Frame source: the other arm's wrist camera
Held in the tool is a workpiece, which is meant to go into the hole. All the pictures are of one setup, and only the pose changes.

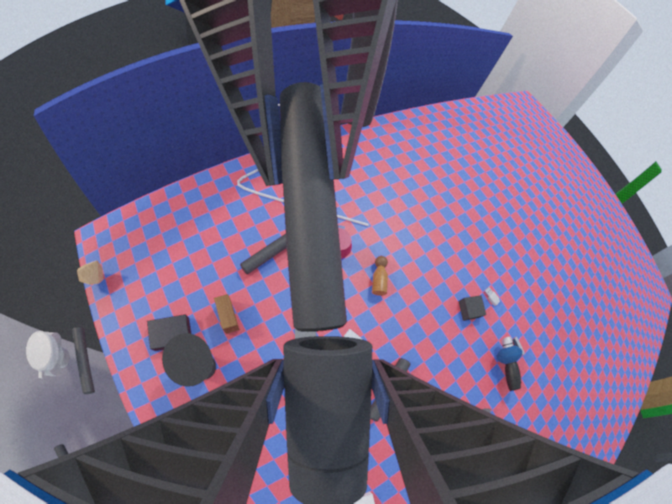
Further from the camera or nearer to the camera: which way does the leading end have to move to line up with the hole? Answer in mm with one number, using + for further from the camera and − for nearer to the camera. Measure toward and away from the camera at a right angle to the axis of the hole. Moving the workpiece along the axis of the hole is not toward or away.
0.5
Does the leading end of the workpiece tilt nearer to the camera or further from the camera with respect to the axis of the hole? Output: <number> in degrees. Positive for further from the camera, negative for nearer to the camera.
-2
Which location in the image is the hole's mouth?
(327, 343)
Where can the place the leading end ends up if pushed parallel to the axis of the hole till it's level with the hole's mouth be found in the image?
(320, 344)
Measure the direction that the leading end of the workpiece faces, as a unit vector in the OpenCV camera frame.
[0.09, 0.99, -0.11]

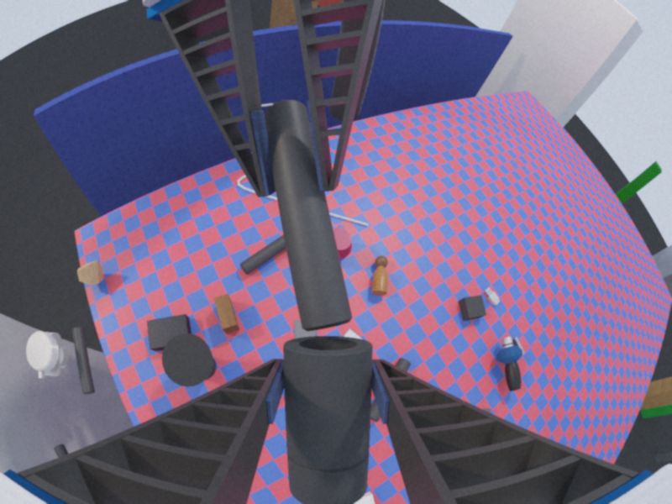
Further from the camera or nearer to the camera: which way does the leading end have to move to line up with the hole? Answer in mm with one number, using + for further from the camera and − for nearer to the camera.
-4.9
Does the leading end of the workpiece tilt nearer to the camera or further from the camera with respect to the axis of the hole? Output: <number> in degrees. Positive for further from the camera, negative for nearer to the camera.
-5
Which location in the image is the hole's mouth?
(327, 343)
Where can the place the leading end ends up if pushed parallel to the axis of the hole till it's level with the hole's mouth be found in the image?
(328, 340)
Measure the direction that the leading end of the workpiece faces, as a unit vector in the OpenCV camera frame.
[0.21, 0.96, -0.16]

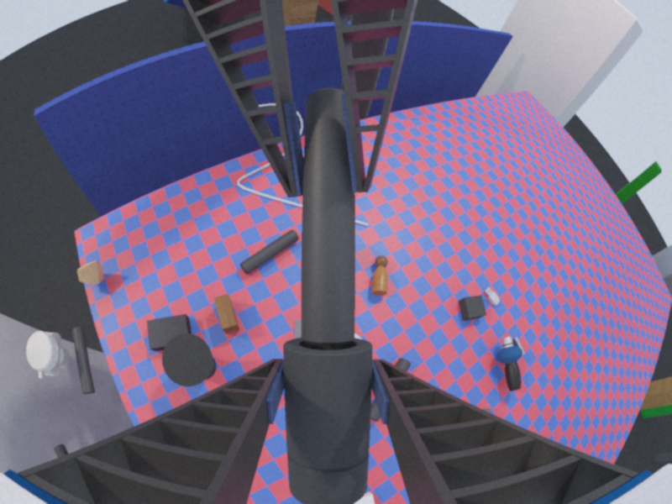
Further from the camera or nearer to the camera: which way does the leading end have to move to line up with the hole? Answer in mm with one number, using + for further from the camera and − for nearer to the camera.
0.0
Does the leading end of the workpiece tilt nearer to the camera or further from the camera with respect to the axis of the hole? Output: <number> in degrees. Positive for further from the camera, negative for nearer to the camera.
0
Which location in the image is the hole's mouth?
(327, 343)
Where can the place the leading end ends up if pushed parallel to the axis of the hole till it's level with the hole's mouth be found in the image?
(327, 343)
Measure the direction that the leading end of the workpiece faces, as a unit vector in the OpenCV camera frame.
[0.00, 1.00, -0.08]

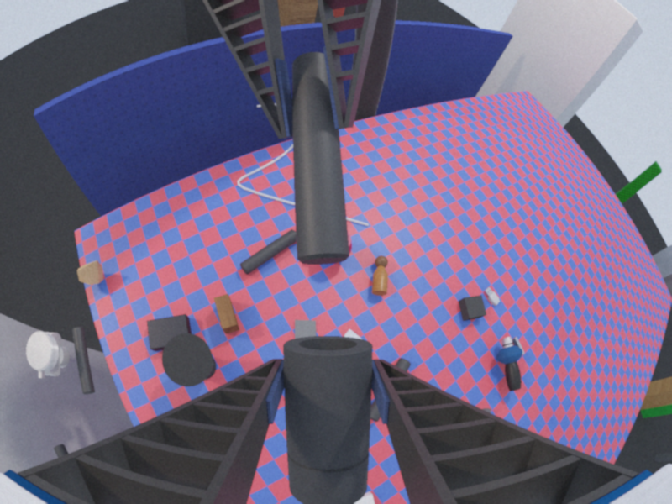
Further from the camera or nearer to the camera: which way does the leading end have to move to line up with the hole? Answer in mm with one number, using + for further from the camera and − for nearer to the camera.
-3.1
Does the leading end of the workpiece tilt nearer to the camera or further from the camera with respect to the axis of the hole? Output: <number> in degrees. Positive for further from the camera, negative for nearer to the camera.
-5
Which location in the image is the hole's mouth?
(327, 343)
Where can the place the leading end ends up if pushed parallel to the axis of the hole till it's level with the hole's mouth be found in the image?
(323, 341)
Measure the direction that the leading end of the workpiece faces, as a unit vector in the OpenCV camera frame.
[0.07, 0.98, -0.16]

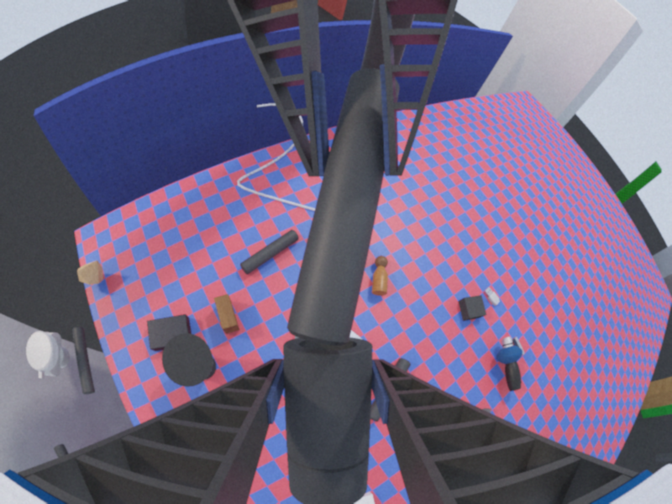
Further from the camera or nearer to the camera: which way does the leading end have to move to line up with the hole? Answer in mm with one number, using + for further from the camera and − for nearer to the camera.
16.3
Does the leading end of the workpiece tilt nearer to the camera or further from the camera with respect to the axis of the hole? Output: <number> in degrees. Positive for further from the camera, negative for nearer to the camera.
-4
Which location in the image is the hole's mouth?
(327, 343)
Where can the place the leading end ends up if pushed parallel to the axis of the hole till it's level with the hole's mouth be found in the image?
(316, 355)
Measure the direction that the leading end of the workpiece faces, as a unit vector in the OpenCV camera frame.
[-0.22, 0.96, -0.16]

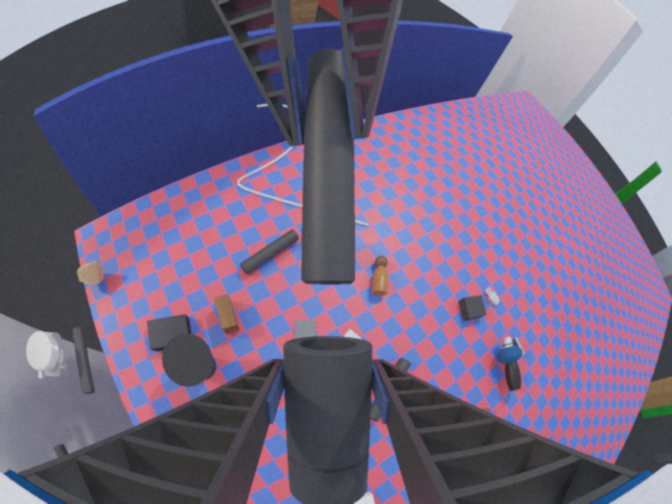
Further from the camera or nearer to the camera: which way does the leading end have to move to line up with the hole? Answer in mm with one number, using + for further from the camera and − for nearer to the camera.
-0.1
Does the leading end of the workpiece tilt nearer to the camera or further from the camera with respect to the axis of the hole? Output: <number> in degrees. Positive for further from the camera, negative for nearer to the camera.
0
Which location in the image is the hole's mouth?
(327, 343)
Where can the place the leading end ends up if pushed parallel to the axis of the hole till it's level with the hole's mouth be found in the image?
(328, 343)
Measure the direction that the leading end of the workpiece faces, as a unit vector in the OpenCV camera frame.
[0.00, 1.00, -0.08]

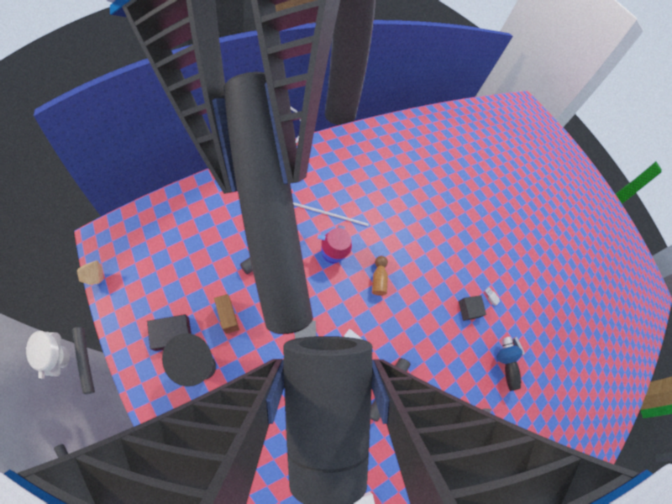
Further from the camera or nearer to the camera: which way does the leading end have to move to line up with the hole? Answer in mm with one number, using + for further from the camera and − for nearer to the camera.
-11.9
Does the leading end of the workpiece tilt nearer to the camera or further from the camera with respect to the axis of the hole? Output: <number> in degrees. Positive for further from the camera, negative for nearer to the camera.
18
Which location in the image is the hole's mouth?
(327, 343)
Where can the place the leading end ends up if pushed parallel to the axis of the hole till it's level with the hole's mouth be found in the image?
(290, 337)
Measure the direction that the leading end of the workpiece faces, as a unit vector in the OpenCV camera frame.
[0.14, 0.96, 0.23]

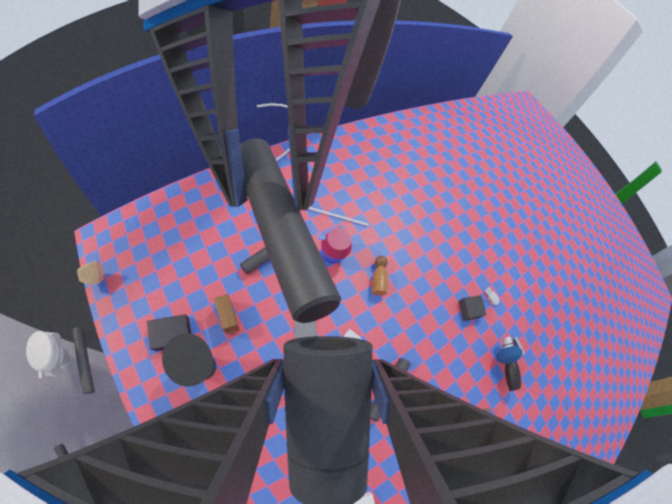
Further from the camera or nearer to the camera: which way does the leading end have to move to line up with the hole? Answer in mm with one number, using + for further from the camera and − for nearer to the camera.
-1.0
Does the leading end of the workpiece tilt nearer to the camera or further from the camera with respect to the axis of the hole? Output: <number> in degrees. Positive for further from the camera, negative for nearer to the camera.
-27
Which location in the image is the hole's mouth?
(327, 343)
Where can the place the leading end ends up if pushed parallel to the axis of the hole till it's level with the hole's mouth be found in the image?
(318, 343)
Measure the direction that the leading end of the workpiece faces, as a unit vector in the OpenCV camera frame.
[0.40, 0.79, -0.47]
